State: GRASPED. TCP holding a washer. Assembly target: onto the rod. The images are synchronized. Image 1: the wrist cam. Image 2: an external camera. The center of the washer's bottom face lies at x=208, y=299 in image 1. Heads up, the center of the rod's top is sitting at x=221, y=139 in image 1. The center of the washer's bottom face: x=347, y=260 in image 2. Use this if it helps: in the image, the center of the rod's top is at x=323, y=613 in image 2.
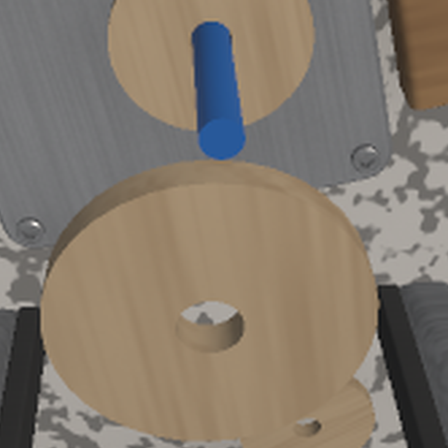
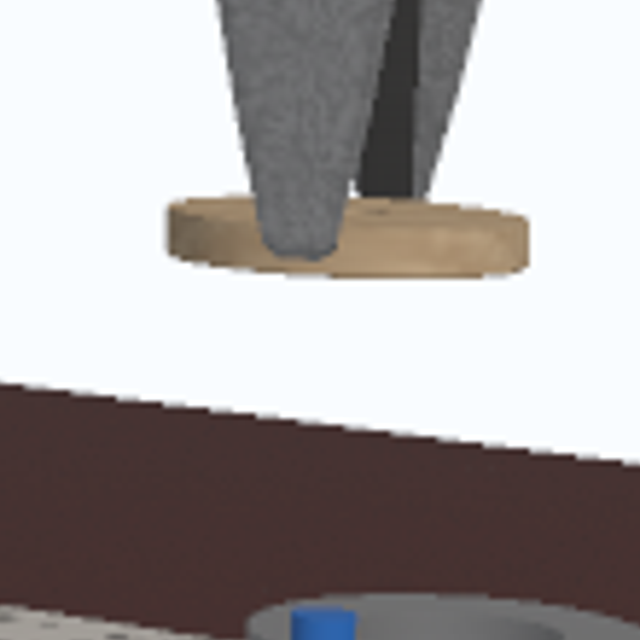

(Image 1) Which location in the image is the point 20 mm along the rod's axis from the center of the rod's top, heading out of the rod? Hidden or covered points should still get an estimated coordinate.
x=231, y=227

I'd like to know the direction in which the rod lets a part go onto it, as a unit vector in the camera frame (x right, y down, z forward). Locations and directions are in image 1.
[-0.03, -0.54, 0.84]

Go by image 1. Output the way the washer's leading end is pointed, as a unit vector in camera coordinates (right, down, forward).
[-0.03, -0.55, 0.83]

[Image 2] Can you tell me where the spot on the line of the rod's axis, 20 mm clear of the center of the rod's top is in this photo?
x=333, y=400

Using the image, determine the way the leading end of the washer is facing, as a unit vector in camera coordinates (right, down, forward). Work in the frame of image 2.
[-0.04, 0.95, 0.31]

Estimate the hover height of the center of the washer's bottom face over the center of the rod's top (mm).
32.6

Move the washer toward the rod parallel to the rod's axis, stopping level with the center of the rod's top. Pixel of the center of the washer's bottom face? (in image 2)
x=331, y=608

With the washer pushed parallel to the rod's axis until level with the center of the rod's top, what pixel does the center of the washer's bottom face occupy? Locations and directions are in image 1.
x=198, y=140

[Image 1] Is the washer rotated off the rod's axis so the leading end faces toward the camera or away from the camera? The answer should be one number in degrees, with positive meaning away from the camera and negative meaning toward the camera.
0

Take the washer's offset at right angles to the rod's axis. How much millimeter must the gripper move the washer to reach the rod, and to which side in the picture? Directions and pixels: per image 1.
3.1 mm to the right

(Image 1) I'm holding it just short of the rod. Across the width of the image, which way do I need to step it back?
To the right.

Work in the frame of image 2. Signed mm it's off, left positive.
-0.6 mm

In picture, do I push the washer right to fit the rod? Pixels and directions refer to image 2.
No
